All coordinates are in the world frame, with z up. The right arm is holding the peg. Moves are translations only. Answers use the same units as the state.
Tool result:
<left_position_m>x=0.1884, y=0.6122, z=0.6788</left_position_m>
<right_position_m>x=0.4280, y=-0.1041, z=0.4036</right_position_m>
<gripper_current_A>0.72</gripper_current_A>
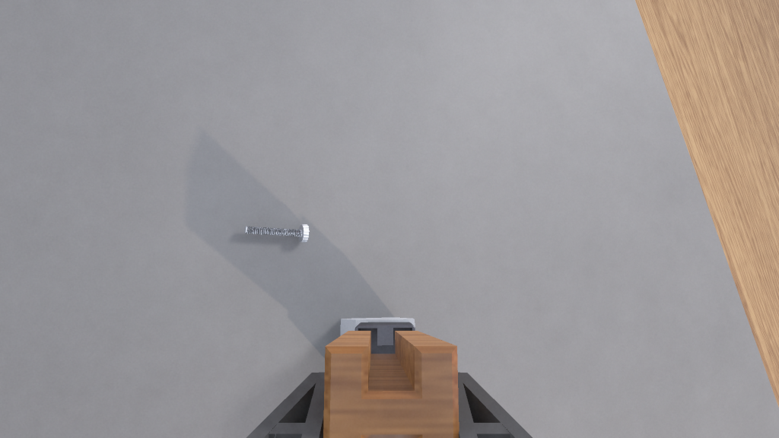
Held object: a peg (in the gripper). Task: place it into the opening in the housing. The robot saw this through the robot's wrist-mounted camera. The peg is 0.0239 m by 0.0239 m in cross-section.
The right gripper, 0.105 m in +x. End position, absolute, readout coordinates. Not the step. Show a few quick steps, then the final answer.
Now at x=0.4280, y=-0.1041, z=0.4036
Move by x=0.1050, y=0.0000, z=0.0000
x: 0.4280 + 0.1050 = 0.5330
y: -0.1041 + 0.0000 = -0.1041
z: 0.4036 + 0.0000 = 0.4036
So: x=0.5330, y=-0.1041, z=0.4036
